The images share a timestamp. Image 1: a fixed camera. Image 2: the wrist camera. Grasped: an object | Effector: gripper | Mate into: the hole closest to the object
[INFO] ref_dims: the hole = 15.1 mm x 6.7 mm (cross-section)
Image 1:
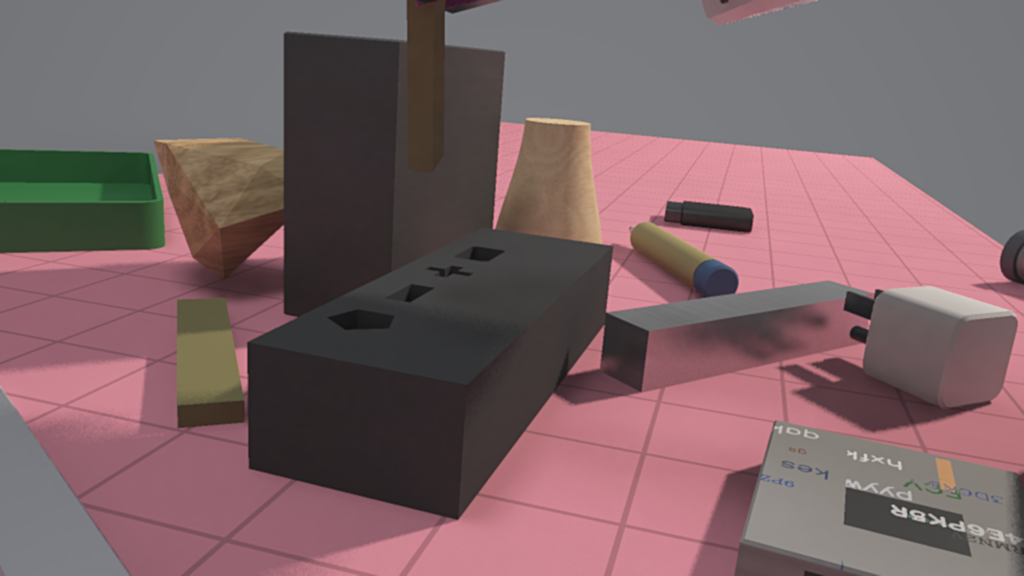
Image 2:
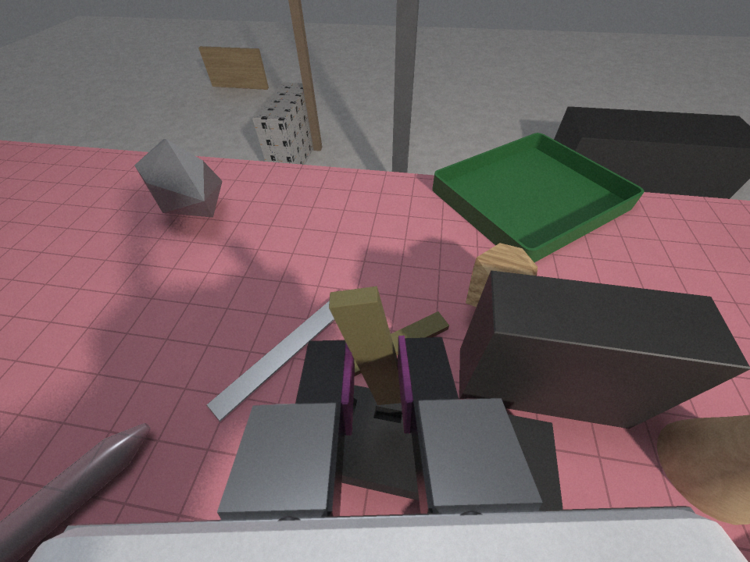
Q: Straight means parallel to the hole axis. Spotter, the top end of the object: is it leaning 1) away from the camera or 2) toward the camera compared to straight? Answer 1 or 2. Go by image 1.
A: 2

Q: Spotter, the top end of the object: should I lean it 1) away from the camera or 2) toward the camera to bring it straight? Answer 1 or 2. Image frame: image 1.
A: 1

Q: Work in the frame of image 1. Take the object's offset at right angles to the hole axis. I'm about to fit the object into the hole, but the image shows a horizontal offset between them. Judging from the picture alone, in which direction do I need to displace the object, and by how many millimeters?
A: Left, 2 mm.

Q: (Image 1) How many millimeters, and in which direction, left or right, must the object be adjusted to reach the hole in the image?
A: 2 mm, left

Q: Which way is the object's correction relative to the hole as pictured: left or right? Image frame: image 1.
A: Left

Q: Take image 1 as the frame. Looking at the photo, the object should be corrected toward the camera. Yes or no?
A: Yes

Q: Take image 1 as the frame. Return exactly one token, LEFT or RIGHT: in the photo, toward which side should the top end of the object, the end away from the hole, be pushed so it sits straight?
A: RIGHT

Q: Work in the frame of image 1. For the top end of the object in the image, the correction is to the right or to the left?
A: right
